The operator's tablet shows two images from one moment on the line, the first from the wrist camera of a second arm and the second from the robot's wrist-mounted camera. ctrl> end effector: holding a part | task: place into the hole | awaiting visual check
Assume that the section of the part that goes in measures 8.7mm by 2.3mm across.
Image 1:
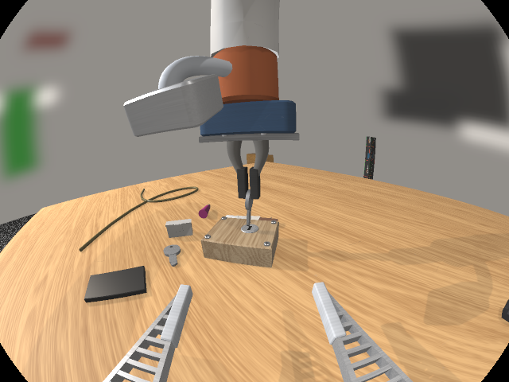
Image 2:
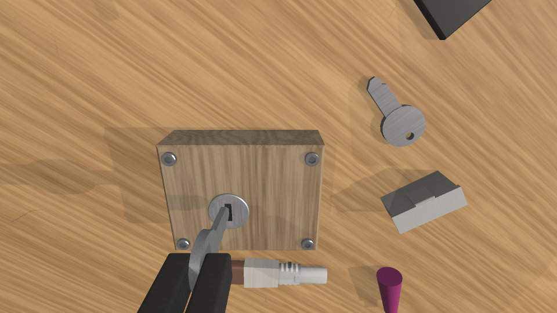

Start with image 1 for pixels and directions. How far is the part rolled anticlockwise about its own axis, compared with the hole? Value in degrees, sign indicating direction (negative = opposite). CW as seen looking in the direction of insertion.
0
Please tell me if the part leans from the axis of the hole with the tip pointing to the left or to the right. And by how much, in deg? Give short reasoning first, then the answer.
Tip at [248, 225]
30 mm back along its center line: [249, 198]
If it were straight, that would be at [247, 198]
The difference has a component of 2.2 px to the right
At about 1.03 px/mm, that's 2.2 / 1.03 = 2.1 mm
Its back end leans asin(2.1 / 30) = 4° that way, so its tip points to the left
Answer: 4 degrees left
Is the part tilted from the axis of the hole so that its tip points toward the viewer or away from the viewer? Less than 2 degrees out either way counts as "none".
none
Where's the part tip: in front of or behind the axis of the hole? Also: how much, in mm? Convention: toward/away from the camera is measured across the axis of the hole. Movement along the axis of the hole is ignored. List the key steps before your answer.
Image 1: tip at [248, 225], hole at [249, 227]
Image 2: tip at [226, 211], hole at [228, 212]
Let g be the gap along the axis, d the offset away from image 1's camera, and s the offset to the right in image 1
s ≈ -1.2 mm
In image 1 it looks 2.5 mm out along the axis: 0.88 g + 0.48 d = 2.5
In image 2 it looks -1.0 mm across the axis (right is positive): 0.55 d - 0.83 s = -1.0
Solving: g = 4.8 mm, d = -3.6 mm
Answer: 3.6 mm in front
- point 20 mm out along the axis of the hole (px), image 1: [249, 210]
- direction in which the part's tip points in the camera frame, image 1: [-0.05, 0.95, 0.30]
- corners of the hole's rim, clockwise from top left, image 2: [224, 203], [231, 203], [232, 221], [225, 221]
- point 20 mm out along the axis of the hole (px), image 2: [219, 242]
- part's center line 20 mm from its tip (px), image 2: [212, 243]
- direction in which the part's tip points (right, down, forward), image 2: [0.07, -0.39, 0.92]
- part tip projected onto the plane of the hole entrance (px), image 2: [228, 205]
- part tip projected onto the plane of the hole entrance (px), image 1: [248, 229]
